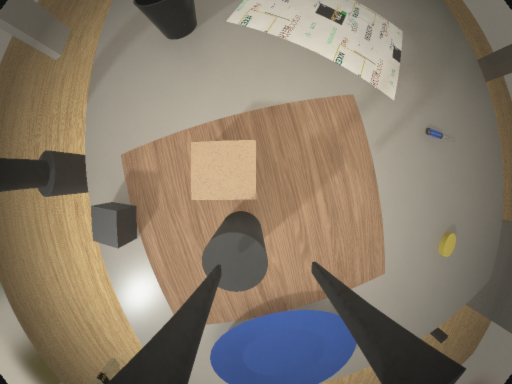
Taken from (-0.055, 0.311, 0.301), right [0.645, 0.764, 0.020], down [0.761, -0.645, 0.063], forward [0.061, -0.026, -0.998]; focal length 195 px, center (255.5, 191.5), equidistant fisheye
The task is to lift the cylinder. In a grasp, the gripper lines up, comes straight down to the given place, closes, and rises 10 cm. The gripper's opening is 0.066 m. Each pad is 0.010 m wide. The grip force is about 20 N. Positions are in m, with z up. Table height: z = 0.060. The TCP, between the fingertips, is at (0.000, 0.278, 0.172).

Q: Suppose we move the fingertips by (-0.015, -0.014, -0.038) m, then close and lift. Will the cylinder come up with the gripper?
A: Yes.

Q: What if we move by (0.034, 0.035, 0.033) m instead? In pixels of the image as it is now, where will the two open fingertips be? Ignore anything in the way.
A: (297, 297) and (388, 281)

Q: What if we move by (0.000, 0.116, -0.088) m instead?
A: (310, 170) and (359, 171)

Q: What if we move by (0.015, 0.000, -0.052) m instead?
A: (239, 257) and (305, 254)

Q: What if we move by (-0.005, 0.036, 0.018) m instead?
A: (255, 243) and (356, 237)
